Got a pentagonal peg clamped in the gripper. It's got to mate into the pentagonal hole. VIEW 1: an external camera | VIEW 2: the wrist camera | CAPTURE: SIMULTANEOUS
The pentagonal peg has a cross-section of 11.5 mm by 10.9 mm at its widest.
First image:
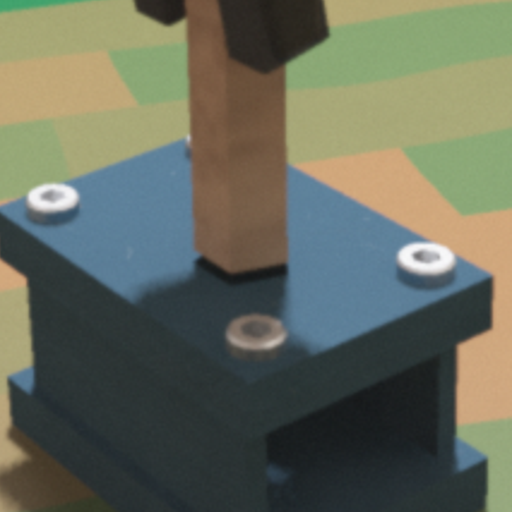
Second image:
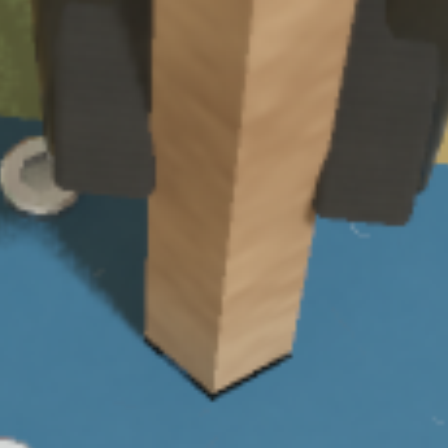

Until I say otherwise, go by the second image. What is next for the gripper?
It's lined up and straight, so guide it straight in.
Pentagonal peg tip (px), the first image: (244, 248)
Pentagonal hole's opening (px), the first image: (244, 260)
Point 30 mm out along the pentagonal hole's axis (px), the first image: (238, 31)
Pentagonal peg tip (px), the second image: (220, 320)
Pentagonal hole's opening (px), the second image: (220, 326)
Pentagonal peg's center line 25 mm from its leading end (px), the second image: (233, 195)
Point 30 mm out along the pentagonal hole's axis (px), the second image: (236, 175)
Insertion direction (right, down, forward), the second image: [-0.11, 0.42, 0.90]
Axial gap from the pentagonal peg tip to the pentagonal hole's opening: 0.16 cm
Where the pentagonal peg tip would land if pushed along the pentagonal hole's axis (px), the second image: (219, 327)
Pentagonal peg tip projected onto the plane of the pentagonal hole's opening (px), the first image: (245, 260)
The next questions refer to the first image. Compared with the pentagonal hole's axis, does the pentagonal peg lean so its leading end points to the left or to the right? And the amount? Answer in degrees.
0.1° left
